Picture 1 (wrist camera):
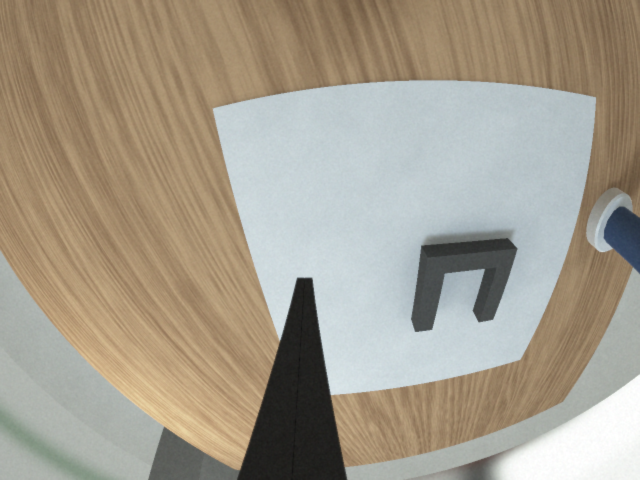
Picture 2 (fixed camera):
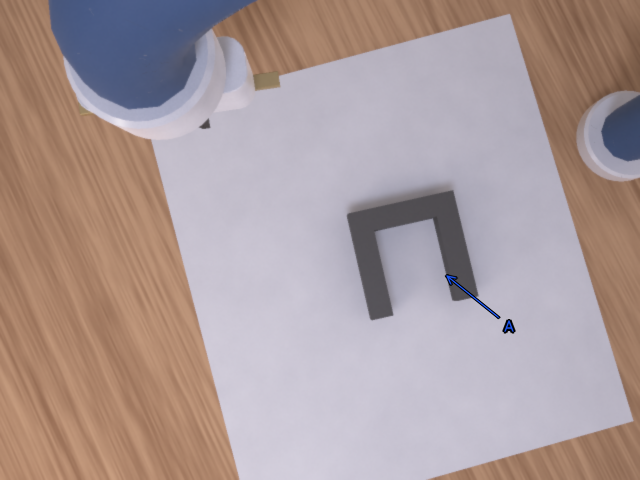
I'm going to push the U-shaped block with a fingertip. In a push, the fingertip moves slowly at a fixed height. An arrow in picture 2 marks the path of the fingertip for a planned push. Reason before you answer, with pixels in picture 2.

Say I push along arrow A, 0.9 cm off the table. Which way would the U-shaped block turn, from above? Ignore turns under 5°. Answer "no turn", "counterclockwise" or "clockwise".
Center of mass: [409, 245]
Path: [498, 317] to [447, 276]
The line of the push goes through the center of mass.
That leaves almost no lever to turn it.
Answer: no turn
